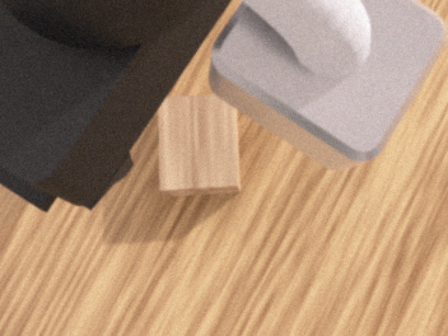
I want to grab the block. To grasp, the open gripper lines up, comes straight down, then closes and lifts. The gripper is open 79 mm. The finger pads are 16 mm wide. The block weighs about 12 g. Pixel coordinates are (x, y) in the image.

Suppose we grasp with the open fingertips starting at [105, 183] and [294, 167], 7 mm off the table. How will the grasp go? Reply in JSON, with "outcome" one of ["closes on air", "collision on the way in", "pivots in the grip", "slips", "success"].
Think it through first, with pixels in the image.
Way in: clear.
The fingers overlap it by 10 mm from their tips.
Width at the pads: 31 mm
Once gripped, the pads press on it head-on.
Weight: about 12 g
Center of mass: [199, 145], 14 mm horizontally from the middle of where it's gripped
The pads can hold that.
Answer: {"outcome": "success"}
